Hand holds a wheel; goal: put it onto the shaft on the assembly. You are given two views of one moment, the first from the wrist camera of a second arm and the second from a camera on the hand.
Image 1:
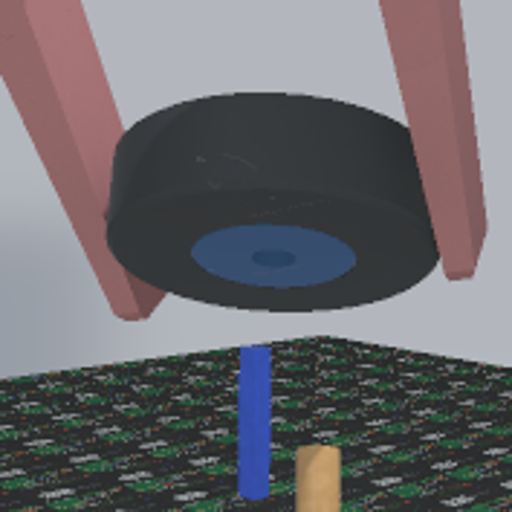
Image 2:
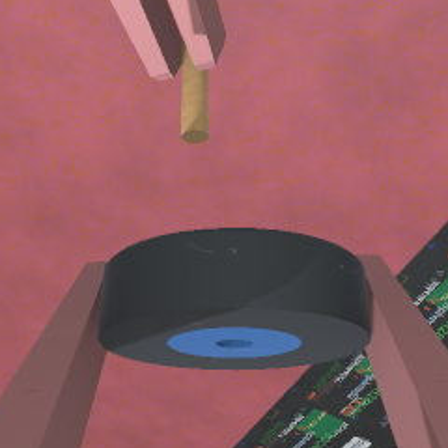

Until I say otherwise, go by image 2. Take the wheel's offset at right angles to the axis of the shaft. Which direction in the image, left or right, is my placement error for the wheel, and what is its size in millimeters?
Right, 6.1 mm
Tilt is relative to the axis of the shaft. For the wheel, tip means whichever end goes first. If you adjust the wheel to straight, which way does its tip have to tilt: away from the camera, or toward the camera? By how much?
Away from the camera, 2 degrees
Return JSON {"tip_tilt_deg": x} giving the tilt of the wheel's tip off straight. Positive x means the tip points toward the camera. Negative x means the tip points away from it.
{"tip_tilt_deg": 2}
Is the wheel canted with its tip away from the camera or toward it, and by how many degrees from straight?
Tip toward the camera, 2°
